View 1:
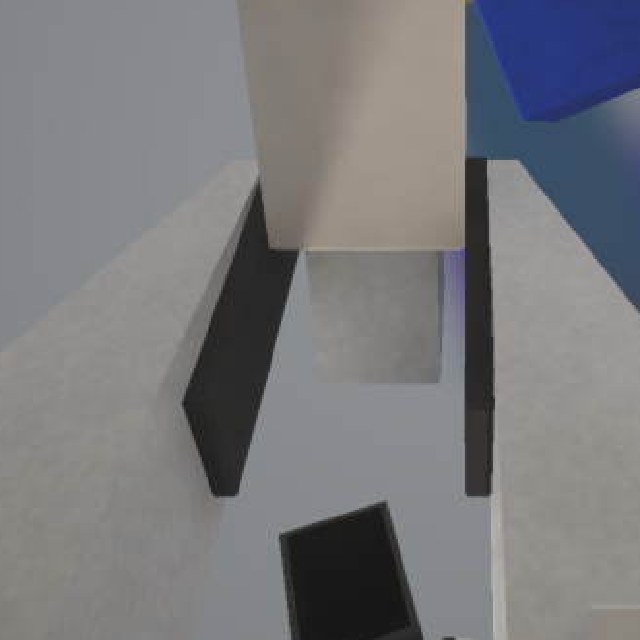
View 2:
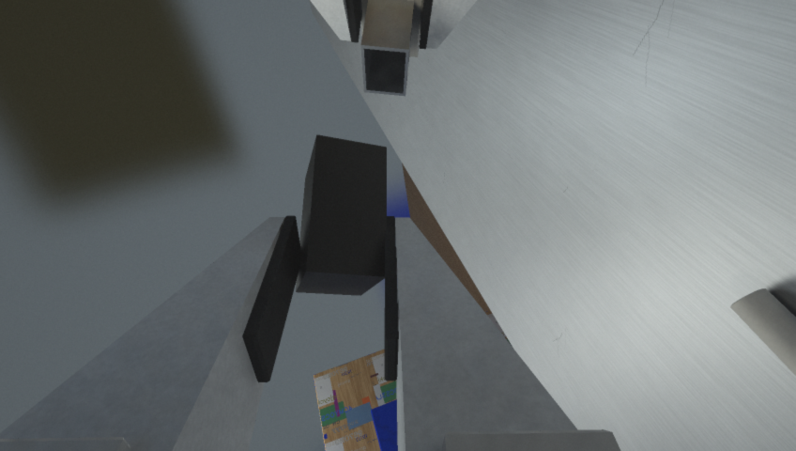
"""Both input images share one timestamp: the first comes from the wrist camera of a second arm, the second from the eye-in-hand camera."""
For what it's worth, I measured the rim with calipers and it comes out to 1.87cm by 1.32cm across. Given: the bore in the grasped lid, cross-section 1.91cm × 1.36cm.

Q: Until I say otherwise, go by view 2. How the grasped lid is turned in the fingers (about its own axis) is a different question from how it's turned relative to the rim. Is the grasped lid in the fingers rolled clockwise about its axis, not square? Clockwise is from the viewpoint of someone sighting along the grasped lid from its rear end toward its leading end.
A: Yes
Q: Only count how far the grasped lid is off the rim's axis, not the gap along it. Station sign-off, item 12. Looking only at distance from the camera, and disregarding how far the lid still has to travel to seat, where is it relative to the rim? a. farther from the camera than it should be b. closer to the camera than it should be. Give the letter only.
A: b
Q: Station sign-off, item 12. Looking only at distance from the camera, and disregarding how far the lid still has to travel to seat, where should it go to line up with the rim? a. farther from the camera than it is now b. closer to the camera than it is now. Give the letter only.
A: a
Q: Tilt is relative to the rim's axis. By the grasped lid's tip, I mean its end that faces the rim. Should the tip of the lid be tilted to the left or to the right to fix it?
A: The tip should be tilted to the right.
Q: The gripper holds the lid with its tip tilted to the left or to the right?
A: The tip is tilted to the left.
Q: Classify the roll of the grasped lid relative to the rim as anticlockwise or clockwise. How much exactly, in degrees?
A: Clockwise, 17°
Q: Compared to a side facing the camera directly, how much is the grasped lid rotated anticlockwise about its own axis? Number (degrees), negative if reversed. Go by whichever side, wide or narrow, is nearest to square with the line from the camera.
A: -10
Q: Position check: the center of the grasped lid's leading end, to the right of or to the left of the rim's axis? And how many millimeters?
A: Left, 7 mm
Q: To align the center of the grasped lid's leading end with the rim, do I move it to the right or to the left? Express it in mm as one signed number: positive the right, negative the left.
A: 7
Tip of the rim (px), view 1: (387, 330)
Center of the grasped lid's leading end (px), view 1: (345, 578)
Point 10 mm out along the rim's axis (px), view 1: (391, 394)
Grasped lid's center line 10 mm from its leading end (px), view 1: (357, 625)
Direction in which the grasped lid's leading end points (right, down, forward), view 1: [-0.10, -0.88, -0.47]
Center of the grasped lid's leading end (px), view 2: (343, 163)
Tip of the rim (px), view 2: (384, 72)
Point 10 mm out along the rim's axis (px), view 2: (381, 99)
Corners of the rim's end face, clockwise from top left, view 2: (360, 44), (409, 49), (405, 96), (364, 92)
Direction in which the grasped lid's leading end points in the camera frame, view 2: [-0.01, -0.93, 0.36]
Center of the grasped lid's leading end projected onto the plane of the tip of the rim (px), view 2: (361, 52)
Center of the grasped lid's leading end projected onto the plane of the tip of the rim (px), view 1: (323, 368)
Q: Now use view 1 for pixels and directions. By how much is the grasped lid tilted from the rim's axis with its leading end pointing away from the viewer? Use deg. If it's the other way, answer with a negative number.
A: 0
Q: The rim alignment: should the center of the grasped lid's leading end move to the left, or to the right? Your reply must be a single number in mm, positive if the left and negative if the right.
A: -8
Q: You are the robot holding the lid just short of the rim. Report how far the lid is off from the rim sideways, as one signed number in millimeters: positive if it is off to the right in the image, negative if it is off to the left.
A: -8 mm
